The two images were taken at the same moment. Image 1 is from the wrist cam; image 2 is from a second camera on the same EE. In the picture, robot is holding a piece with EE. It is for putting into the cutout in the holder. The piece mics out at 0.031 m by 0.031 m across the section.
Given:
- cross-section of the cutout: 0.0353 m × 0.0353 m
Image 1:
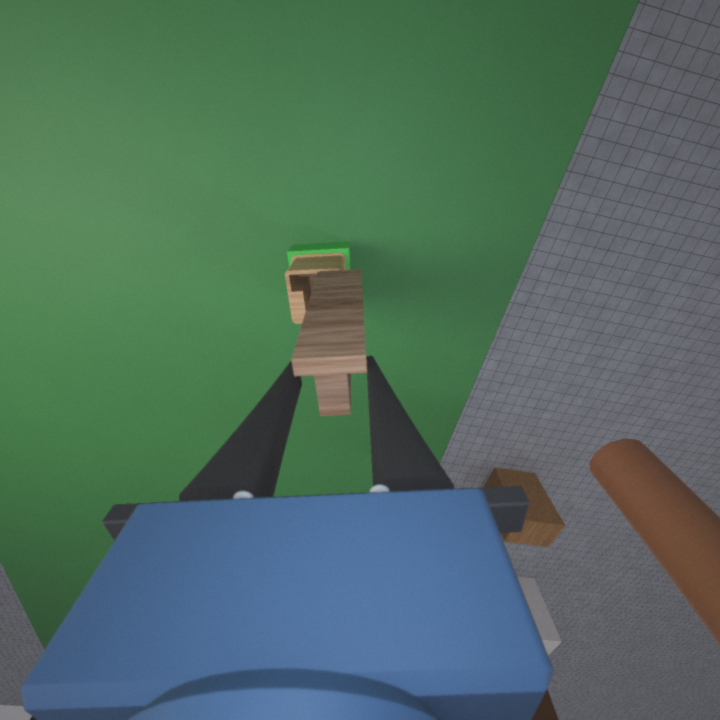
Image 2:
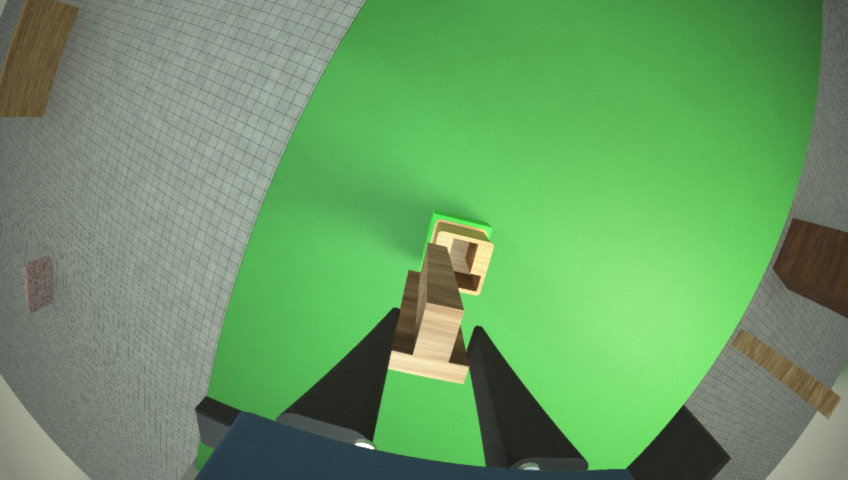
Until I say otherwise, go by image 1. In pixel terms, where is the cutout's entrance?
[315, 296]

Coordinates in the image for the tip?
[341, 291]

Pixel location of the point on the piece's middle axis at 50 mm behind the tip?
[338, 319]

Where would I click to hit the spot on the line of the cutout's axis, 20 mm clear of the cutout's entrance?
[313, 306]

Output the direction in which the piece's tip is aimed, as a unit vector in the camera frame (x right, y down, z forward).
[-0.01, -0.52, 0.85]

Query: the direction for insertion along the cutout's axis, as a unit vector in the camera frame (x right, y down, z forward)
[-0.01, -0.49, 0.87]

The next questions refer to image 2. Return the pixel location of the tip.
[432, 265]

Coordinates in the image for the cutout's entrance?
[459, 264]

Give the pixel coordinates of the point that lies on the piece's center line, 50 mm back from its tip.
[433, 286]

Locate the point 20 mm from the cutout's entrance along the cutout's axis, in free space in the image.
[462, 272]

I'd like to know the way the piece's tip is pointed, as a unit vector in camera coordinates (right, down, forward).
[0.01, -0.17, 0.98]

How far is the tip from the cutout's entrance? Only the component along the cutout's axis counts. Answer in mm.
3 mm

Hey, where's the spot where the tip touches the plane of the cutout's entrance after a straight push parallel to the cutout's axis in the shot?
[432, 264]

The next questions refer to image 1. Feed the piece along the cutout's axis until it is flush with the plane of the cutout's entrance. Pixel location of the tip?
[341, 289]

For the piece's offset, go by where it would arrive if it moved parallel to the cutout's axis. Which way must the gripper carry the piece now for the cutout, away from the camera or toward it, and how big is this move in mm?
Away from the camera, 10 mm.

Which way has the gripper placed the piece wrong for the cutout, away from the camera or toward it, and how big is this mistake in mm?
Toward the camera, 10 mm.

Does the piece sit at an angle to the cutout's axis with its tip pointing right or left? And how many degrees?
Left, 1 degree

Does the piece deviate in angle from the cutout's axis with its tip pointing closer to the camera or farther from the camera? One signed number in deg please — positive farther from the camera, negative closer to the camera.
-2

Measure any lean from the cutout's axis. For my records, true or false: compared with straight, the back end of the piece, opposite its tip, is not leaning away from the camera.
False

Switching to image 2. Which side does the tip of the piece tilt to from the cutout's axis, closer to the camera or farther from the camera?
Farther

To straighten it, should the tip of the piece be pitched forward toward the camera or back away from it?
The tip should be pitched forward toward the camera.
